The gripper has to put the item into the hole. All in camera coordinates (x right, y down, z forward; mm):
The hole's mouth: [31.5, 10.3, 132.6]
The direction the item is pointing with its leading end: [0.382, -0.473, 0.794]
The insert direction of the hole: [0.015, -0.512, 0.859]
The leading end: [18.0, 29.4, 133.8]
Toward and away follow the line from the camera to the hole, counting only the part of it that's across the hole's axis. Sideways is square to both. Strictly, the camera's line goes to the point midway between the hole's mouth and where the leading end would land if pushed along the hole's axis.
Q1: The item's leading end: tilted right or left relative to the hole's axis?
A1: right
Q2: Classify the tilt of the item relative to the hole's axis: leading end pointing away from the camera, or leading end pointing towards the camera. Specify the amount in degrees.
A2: 6° away
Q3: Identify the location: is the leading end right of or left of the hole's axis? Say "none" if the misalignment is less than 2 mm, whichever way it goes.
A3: left
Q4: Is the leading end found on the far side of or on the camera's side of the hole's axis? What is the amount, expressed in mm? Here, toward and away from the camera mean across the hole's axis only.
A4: 12.9 mm to the far side
